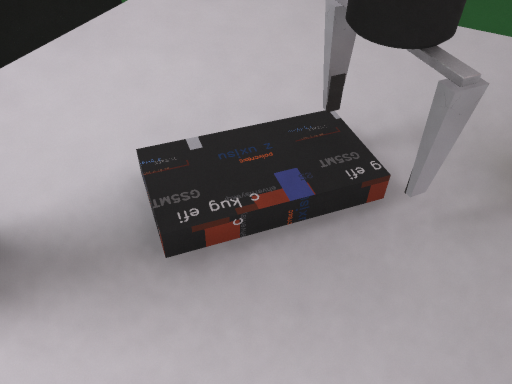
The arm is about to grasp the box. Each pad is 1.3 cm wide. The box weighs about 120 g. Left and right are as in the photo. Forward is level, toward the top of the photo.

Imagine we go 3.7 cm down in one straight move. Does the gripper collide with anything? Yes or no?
Yes
